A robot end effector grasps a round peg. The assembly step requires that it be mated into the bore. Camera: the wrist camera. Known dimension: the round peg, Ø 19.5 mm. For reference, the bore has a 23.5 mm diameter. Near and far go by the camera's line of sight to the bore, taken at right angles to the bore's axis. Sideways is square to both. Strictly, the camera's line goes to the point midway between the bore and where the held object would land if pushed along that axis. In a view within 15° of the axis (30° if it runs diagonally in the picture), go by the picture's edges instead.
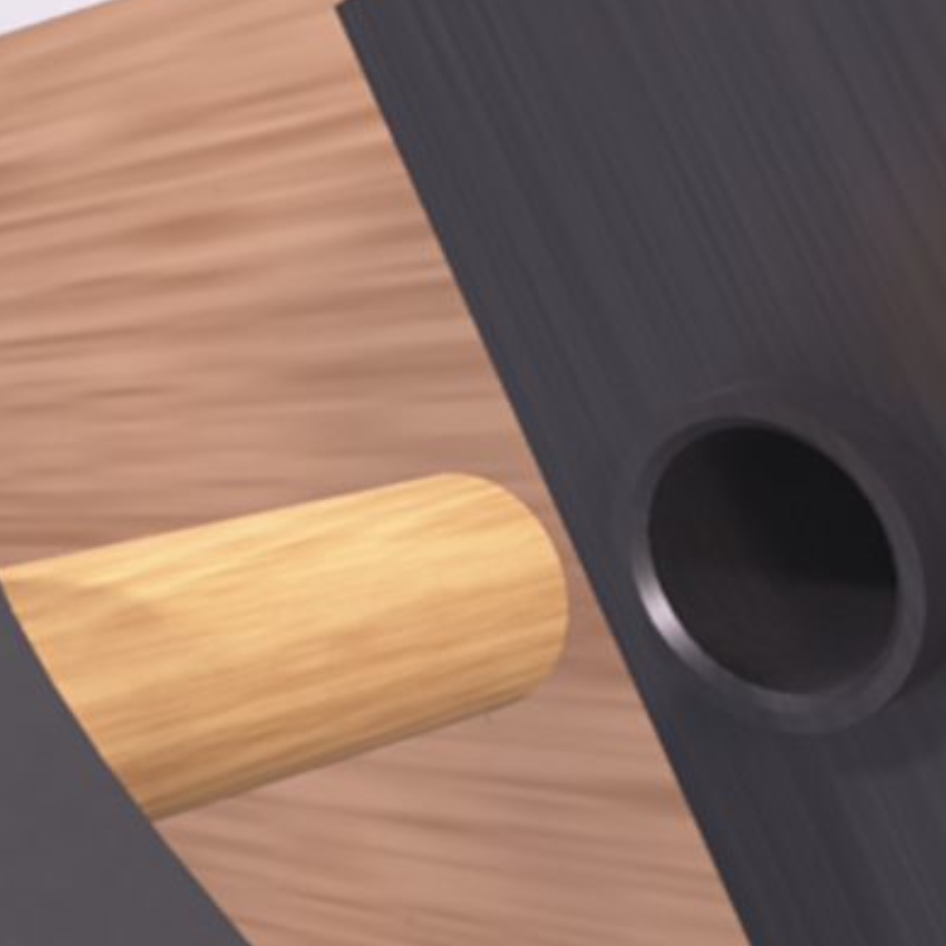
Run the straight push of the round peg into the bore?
Not yet. Swing the round peg's rear end 5° toward the bottom of the picture and 8° to the far side, pivoting on its leading end. Shift the round peg 7.8 mm toward the bottom of the picture and 7.9 mm to the near side. Then slide it straight in.
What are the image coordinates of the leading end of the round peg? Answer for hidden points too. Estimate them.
(479, 588)
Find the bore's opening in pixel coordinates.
(758, 565)
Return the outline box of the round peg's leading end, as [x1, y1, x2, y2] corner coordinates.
[403, 495, 560, 680]
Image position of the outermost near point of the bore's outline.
(867, 517)
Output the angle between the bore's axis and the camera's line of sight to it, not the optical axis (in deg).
39
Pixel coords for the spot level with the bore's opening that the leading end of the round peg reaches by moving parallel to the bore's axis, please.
(646, 513)
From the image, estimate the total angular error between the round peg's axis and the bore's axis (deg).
10
